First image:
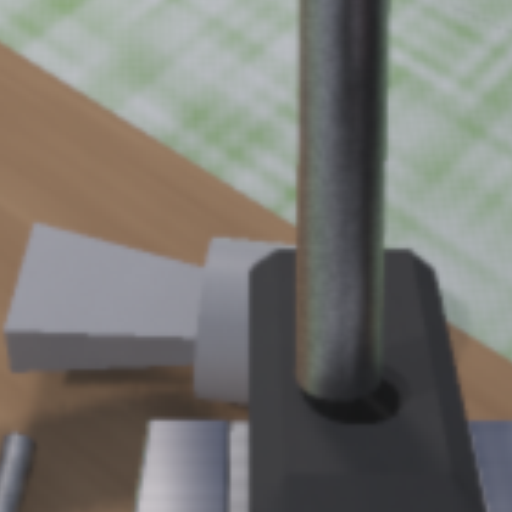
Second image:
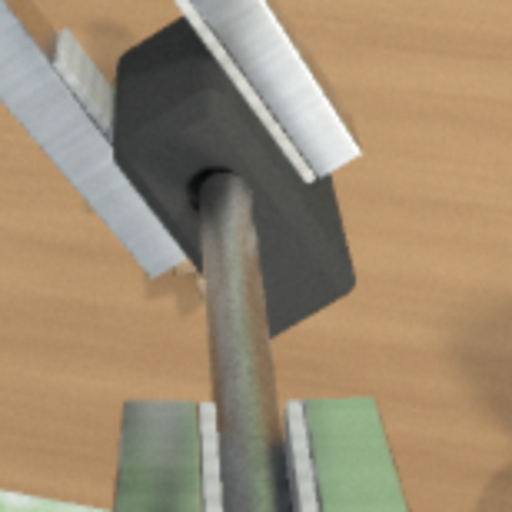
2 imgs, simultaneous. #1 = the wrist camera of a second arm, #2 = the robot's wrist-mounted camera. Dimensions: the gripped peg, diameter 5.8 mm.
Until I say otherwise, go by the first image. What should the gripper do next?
Move the gripped peg 1.2 mm right. Then slide it straight in.
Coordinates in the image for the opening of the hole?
(356, 390)
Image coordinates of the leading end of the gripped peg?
(338, 386)
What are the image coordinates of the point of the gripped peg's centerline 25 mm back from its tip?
(343, 42)
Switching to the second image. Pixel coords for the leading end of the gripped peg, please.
(224, 192)
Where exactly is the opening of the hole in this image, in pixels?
(213, 195)
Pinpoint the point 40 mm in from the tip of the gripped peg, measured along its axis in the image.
(247, 430)
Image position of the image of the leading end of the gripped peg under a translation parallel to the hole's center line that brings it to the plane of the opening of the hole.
(224, 191)
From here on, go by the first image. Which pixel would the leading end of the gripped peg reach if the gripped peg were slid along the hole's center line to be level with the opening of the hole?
(338, 388)
